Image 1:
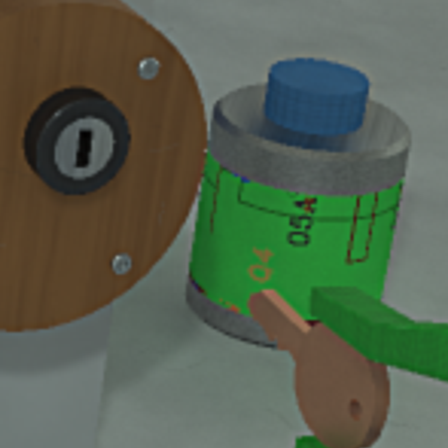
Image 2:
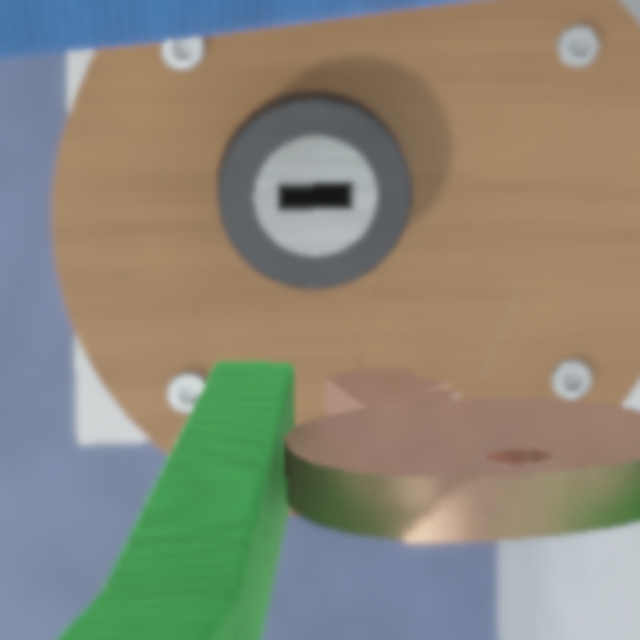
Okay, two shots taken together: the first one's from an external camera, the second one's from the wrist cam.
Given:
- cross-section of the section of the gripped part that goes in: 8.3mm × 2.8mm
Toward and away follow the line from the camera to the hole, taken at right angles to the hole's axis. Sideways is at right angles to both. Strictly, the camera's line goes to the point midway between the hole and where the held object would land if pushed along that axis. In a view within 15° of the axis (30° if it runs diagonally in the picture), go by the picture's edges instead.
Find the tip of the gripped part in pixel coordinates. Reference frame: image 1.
(254, 299)
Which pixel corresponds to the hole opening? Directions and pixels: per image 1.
(84, 148)
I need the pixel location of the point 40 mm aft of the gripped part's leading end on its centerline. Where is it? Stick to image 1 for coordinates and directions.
(367, 412)
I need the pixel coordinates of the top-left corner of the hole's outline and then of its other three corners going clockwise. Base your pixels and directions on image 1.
(79, 129), (93, 128), (88, 166), (74, 167)
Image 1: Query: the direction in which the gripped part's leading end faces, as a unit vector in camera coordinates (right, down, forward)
[-0.47, -0.61, 0.64]
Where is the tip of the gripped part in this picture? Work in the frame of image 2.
(370, 385)
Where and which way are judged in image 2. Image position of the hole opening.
(315, 196)
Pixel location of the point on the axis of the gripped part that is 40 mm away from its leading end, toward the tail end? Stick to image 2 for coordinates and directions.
(527, 492)
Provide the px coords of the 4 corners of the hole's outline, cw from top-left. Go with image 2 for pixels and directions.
(277, 182), (354, 181), (354, 209), (277, 211)
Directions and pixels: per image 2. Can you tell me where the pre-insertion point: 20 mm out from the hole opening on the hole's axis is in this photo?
(325, 234)
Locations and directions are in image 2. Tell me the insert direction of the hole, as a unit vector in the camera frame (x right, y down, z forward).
[-0.16, -0.18, 0.97]
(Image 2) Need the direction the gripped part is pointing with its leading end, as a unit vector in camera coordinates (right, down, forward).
[-0.31, -0.04, 0.95]
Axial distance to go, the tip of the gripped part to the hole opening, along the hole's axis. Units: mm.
80 mm
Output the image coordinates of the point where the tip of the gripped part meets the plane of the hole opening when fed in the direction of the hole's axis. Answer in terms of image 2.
(315, 181)
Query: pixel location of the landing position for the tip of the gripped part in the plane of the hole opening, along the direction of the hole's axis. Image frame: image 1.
(91, 147)
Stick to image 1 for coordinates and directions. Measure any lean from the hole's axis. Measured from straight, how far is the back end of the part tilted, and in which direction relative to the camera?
12°, away from the camera
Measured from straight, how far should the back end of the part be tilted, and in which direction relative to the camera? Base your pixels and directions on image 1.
12°, toward the camera
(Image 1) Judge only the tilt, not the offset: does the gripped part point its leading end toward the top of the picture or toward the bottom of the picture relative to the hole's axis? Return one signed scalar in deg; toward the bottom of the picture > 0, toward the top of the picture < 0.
-2
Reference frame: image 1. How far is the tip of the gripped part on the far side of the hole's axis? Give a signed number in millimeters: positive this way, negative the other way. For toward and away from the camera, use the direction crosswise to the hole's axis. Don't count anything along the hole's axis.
1
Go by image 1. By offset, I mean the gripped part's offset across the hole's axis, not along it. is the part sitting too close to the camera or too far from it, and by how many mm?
too far from the camera, 1 mm
